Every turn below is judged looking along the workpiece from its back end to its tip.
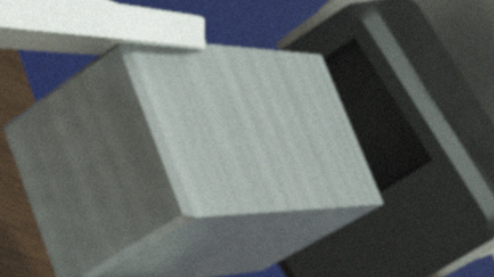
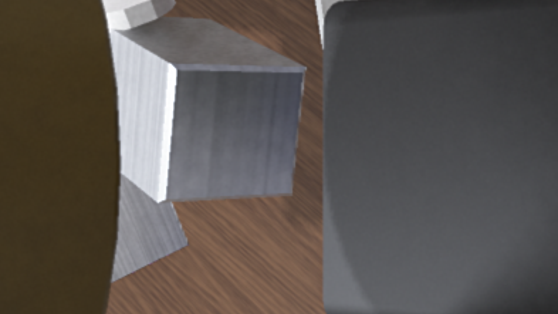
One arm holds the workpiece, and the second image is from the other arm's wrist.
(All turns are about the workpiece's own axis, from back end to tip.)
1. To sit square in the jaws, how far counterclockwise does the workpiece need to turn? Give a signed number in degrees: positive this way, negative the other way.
-25
